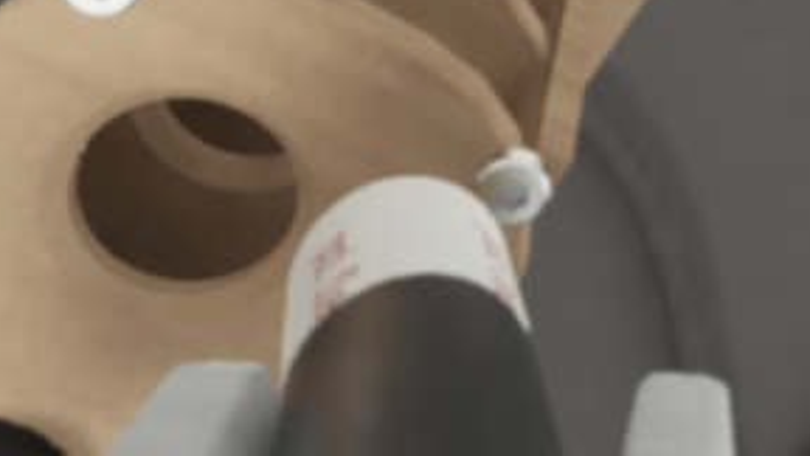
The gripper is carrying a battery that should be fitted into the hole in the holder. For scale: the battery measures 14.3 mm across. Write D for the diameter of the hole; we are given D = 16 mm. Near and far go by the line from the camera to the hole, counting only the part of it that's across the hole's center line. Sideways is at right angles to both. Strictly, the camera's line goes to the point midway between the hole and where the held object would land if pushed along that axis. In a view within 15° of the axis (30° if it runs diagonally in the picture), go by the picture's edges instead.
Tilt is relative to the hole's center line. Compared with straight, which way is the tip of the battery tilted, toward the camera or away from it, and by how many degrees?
Away from the camera, 16.3°

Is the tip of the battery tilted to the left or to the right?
The tip is tilted to the left.

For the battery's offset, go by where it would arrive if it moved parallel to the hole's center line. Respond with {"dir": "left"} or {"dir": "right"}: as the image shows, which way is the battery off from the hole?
{"dir": "right"}
